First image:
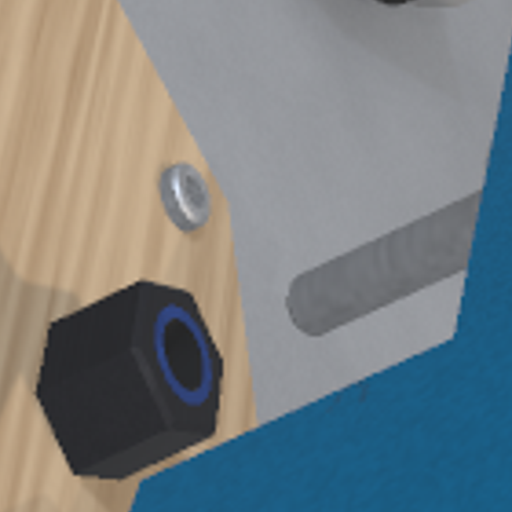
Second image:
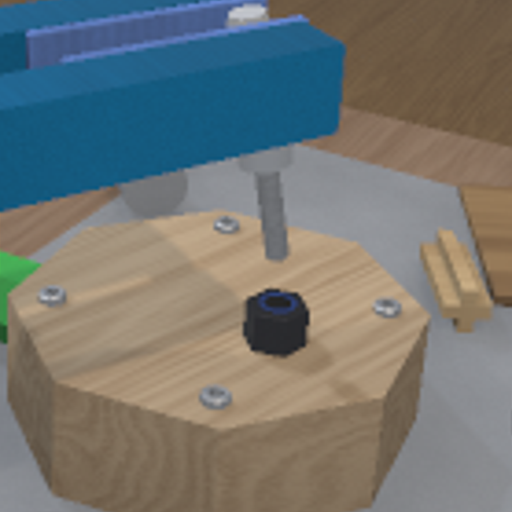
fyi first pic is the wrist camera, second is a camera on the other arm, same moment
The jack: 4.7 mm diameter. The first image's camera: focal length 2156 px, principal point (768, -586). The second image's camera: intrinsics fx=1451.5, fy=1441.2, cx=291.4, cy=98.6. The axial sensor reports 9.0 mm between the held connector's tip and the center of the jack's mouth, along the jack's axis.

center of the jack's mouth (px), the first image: (183, 354)
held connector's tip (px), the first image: (301, 308)
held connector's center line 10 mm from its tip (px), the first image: (425, 251)
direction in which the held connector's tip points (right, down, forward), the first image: [-0.84, 0.47, 0.26]
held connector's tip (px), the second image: (277, 257)
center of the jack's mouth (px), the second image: (277, 302)
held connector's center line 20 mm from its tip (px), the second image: (264, 150)
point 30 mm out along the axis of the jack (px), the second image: (292, 141)
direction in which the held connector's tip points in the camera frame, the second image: [0.10, 0.91, 0.40]
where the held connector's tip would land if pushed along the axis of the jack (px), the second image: (273, 304)
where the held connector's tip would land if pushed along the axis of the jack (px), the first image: (180, 366)

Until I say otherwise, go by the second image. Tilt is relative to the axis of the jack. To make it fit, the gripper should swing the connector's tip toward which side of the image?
Left

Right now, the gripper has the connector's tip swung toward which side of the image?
Right

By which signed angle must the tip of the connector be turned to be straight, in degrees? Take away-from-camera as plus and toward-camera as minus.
-2°

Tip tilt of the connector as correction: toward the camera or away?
As correction, the tip should be tilted 2° toward the camera.

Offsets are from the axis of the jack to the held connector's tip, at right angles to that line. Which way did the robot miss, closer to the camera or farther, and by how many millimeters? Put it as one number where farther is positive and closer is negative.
-0.7 mm

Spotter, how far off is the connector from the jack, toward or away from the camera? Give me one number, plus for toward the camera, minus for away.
+0.7 mm
